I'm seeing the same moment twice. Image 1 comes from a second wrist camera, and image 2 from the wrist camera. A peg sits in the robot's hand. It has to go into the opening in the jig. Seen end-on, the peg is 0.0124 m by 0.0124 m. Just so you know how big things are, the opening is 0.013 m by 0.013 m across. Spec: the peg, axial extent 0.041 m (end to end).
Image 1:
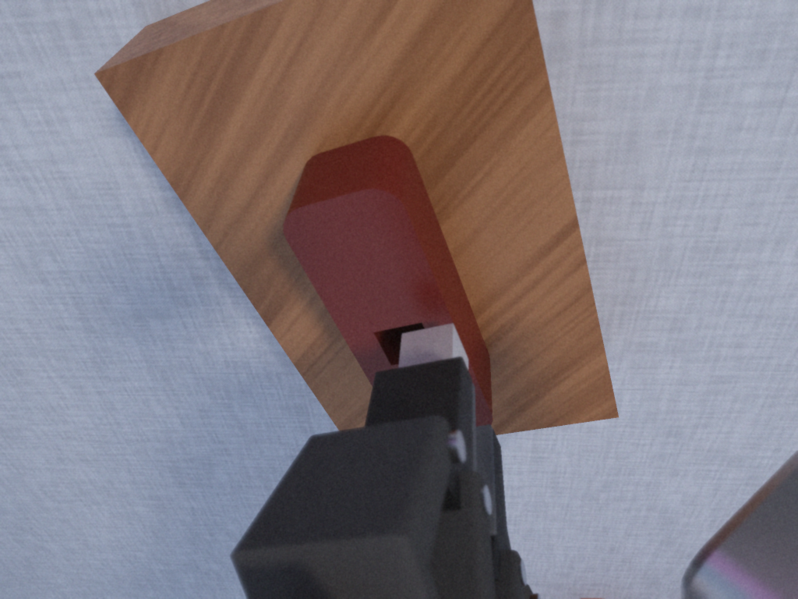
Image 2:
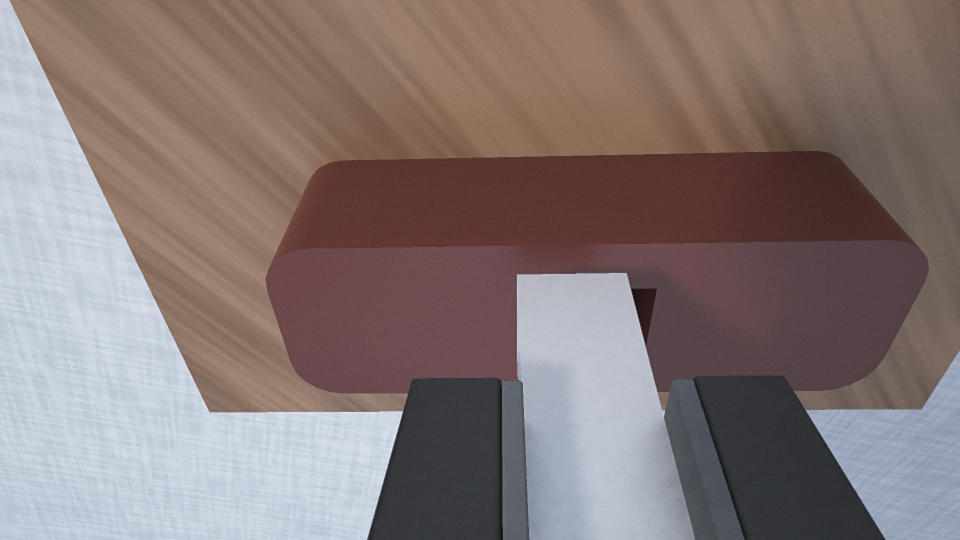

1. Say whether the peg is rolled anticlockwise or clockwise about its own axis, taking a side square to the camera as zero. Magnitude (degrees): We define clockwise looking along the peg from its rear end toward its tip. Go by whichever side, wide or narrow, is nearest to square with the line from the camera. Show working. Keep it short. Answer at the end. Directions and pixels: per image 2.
Across its tip, its midline runs from x=524, y=309 to x=612, y=308
Square to the camera, that would run from x=524, y=314 to x=612, y=303
So it's rolled about 8° clockwise
=> 8° clockwise
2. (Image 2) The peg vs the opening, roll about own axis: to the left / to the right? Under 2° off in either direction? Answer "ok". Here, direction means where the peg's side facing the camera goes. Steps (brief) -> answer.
Across its tip, its midline runs from x=524, y=309 to x=612, y=308
Matched to the opening, that would run from x=524, y=309 to x=612, y=308
So it's rolled about 0°
=> ok
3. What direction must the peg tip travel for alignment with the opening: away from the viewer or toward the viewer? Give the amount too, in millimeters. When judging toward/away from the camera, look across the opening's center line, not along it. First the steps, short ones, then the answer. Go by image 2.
Image 2: tip at x=567, y=308, opening at x=603, y=324
Image 1: tip at x=435, y=343, opening at x=405, y=344
Let g be the gap along the axis, d the offset away from image 2's camera, and s the offset to the right in image 2
s ≈ -4.2 mm
In image 2 it looks -2.5 mm out along the axis: 0.7 g + 0.71 d + 0.02 s = -2.5
In image 1 it looks 7.0 mm across the axis (right is positive): -0.83 d + 0.56 s = 7.0
Solving: g = 8.0 mm, d = -11.3 mm
=> 11.3 mm away
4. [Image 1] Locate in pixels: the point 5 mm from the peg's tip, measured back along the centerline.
x=434, y=359
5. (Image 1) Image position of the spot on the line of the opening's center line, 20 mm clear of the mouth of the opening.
x=400, y=406
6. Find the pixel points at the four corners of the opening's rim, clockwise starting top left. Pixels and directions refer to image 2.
x=559, y=289, x=657, y=288, x=644, y=355, x=555, y=356
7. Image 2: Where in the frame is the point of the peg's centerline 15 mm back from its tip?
x=581, y=408
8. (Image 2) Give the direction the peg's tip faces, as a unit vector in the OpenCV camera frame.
[0.02, -0.63, 0.78]
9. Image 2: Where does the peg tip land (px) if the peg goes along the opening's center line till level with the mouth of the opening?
x=562, y=267
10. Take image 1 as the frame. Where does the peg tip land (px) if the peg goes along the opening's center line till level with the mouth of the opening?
x=436, y=320
